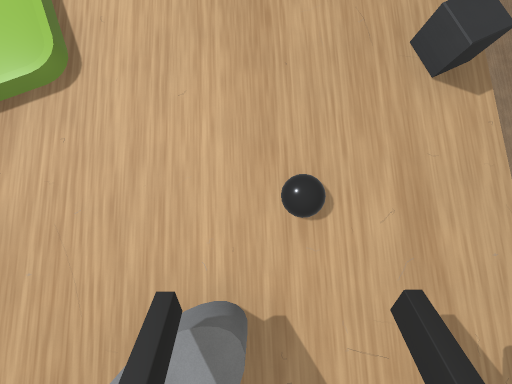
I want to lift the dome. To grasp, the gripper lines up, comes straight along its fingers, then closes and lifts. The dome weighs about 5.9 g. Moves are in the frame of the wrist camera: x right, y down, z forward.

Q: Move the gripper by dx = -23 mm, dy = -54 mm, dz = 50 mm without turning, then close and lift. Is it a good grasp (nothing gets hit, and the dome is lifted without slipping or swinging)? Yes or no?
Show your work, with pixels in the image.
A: Open fingertips: (169, 191) and (319, 190)
Their height above the table: 14 mm
Way in: a finger hits the dome at (319, 204).
Answer: No
